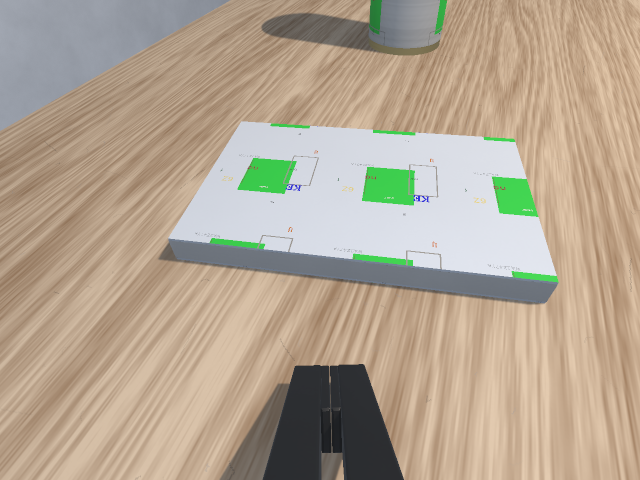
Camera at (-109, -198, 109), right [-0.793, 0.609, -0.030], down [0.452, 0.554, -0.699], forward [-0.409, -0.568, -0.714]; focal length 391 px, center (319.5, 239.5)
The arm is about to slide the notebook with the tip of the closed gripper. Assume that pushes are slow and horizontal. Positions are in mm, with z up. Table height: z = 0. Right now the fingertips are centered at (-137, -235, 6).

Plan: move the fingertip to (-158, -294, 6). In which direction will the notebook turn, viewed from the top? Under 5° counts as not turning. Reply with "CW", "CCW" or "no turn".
CW

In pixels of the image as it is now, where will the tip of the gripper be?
(277, 231)

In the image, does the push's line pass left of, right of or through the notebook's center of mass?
Left of it

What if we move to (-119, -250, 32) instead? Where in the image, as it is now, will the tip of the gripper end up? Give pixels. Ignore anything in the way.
(227, 331)

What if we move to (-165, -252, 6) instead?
(365, 292)
